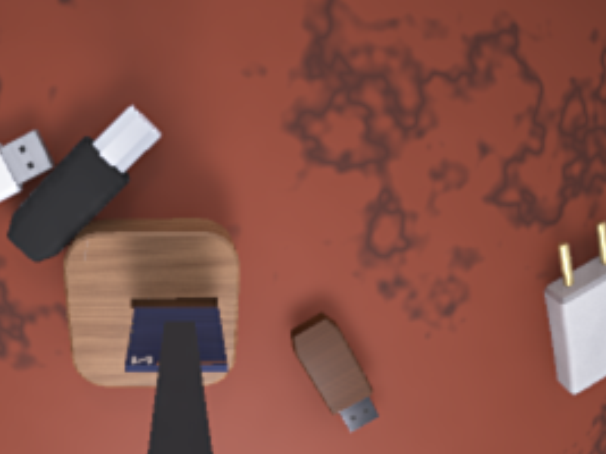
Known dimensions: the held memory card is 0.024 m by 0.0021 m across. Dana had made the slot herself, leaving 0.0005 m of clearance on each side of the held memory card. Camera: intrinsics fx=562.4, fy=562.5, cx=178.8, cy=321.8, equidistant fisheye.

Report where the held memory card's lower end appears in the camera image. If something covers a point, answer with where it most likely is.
(176, 310)
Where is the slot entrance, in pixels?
(174, 303)
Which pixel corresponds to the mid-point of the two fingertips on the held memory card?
(179, 347)
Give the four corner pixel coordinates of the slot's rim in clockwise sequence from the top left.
(130, 298), (217, 297), (217, 307), (130, 308)
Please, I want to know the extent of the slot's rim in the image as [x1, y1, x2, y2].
[130, 297, 217, 308]
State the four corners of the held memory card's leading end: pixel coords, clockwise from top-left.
(134, 307), (219, 307), (218, 314), (134, 314)
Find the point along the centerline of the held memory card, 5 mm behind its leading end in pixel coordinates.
(176, 318)
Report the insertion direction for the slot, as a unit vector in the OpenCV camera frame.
[-0.01, -0.43, 0.90]
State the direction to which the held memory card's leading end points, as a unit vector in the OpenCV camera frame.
[0.00, -0.44, 0.90]
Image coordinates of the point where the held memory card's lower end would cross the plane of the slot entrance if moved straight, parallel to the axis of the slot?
(176, 306)
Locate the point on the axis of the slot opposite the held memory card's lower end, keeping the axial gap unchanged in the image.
(174, 307)
